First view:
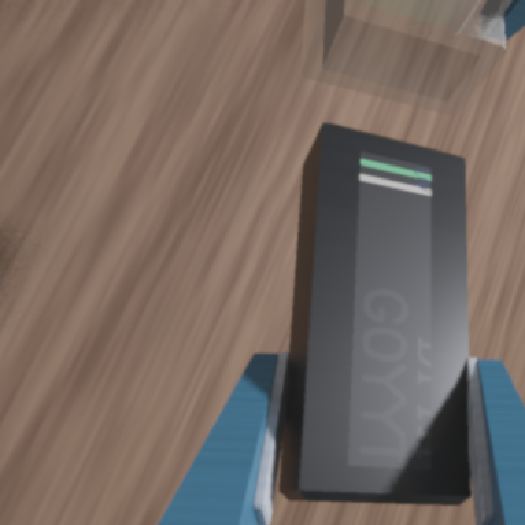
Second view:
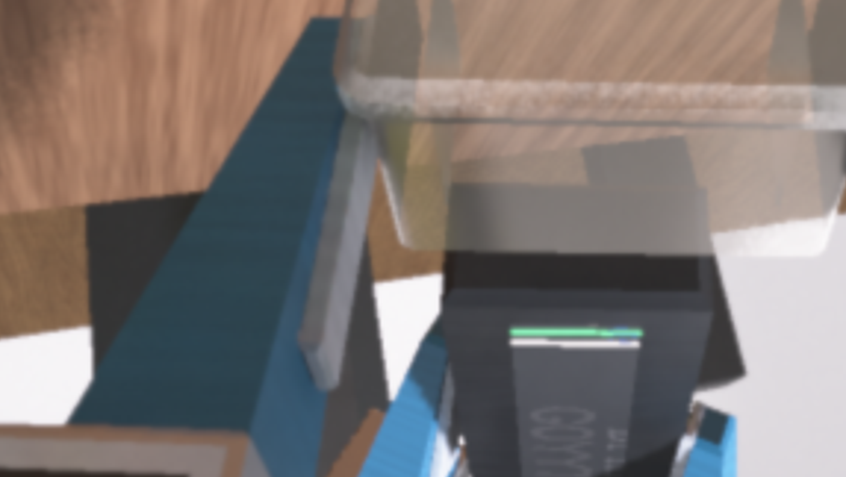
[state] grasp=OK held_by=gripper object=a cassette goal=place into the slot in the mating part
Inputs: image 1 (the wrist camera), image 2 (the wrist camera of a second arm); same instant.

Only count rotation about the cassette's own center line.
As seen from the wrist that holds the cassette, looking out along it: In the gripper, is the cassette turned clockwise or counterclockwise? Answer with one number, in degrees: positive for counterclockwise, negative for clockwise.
-21

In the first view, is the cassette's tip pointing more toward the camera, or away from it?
away

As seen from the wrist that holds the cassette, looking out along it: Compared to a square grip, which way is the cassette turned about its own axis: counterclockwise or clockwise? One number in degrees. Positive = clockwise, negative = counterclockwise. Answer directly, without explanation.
+21

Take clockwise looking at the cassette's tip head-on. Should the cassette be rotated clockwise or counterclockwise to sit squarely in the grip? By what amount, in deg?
clockwise, 21°

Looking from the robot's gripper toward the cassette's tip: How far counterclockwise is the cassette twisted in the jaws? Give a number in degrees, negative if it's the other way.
-21
